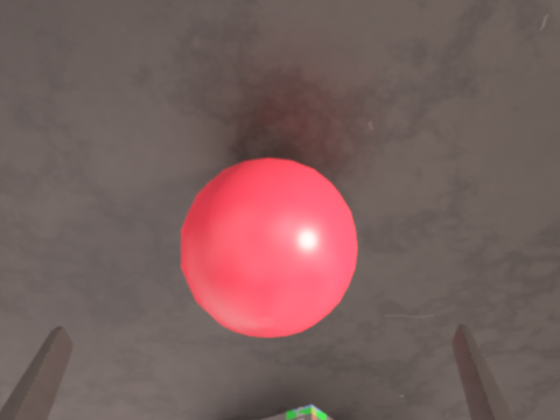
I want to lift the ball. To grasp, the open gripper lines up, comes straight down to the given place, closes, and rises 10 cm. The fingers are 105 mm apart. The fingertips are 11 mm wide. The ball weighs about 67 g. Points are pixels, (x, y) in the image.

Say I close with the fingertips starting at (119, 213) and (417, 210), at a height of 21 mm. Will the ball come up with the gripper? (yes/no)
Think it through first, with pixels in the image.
Way in: clear.
The fingers overlap it by 39 mm from their tips.
Width at the pads: 59 mm
Once gripped, the pads press on it about 10° from head-on.
Weight: about 67 g
Center of mass: (269, 244), 7 mm horizontally from the middle of where it's gripped
The pads can hold that.
Answer: yes
